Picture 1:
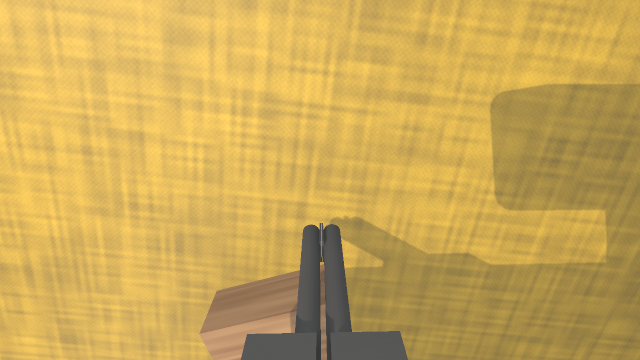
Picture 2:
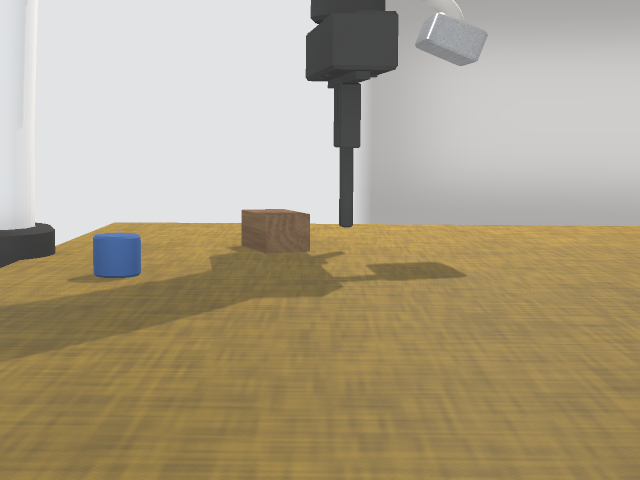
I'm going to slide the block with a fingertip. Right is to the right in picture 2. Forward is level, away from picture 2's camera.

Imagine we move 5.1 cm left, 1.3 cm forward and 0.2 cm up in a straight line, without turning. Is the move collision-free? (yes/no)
no
